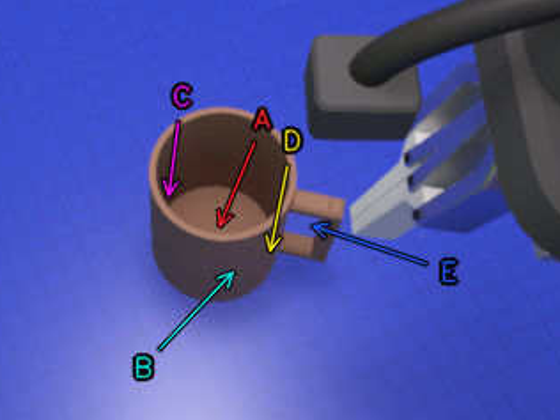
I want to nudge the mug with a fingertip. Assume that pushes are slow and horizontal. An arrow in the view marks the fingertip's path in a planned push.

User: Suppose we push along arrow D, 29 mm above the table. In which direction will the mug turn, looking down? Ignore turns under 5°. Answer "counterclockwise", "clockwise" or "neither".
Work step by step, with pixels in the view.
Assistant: The push goes from (287, 165) to (270, 250).
In the view, it goes mostly down.
The center of mass is at (228, 216). Projected to the push's height, it's at (227, 225).
The push's line passes right of the center of mass.
Pushing down, right of the center of mass, turns it clockwise.
Answer: clockwise
